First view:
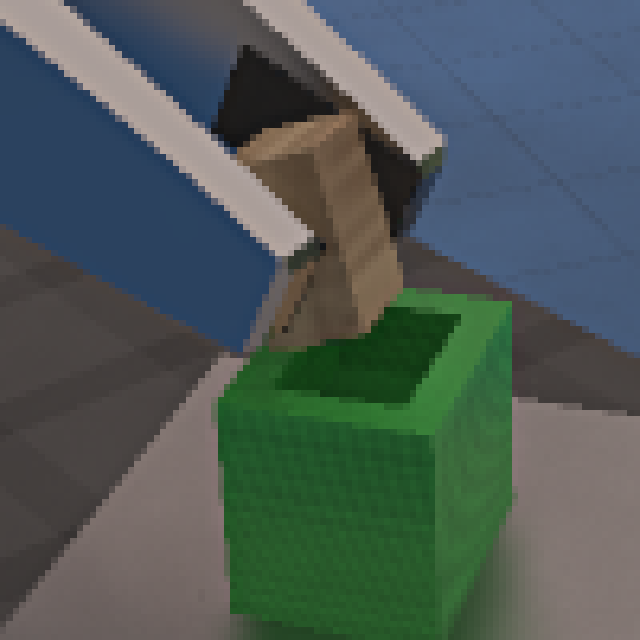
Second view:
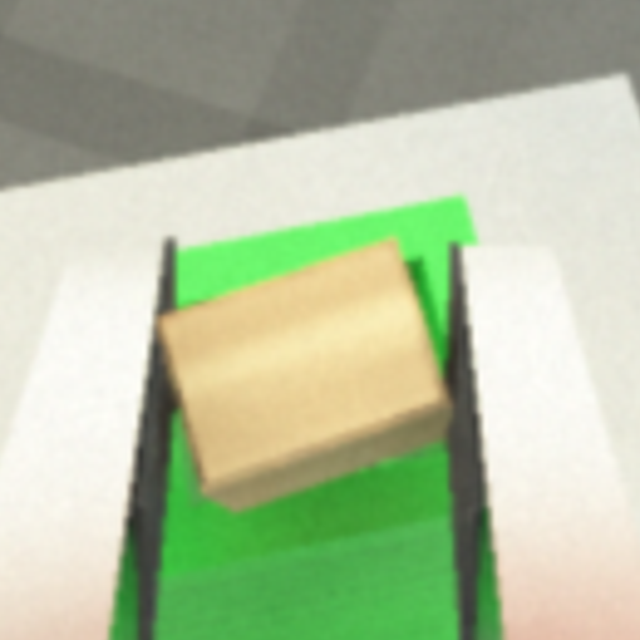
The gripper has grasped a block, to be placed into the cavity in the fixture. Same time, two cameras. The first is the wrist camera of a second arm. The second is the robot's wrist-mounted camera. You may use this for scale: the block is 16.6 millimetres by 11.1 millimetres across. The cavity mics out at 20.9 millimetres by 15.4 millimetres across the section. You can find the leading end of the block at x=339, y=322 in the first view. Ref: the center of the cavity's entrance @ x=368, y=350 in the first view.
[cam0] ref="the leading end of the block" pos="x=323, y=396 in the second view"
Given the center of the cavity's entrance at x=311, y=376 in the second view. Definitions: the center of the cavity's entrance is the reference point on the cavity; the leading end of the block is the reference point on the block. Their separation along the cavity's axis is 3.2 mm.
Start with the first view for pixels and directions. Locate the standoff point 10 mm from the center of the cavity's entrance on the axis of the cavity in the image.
x=365, y=270
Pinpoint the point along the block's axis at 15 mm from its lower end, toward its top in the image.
x=302, y=193
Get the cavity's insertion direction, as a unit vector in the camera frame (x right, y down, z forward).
[0.03, 0.87, 0.48]
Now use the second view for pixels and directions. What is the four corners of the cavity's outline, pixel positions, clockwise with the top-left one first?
x=155, y=309, x=423, y=256, x=473, y=446, x=190, y=506
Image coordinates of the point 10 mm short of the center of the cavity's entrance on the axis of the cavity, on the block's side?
x=312, y=313
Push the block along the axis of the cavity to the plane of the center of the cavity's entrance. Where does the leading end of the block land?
x=323, y=416
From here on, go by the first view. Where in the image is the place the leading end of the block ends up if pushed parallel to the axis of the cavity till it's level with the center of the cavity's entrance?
x=341, y=347
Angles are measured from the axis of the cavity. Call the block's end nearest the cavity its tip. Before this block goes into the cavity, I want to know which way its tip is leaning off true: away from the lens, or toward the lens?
Toward the lens
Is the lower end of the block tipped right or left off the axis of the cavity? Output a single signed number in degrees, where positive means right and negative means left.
12.9
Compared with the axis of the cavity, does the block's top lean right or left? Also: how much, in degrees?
12.9° left
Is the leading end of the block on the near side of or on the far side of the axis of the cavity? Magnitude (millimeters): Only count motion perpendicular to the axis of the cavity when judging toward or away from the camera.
1.0 mm to the far side
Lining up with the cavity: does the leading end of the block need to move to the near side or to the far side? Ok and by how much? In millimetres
1.0 mm to the near side
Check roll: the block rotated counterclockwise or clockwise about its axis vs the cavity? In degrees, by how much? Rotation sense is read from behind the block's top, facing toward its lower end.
4.9° counterclockwise
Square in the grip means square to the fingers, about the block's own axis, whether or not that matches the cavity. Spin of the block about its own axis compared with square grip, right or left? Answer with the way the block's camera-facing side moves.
right
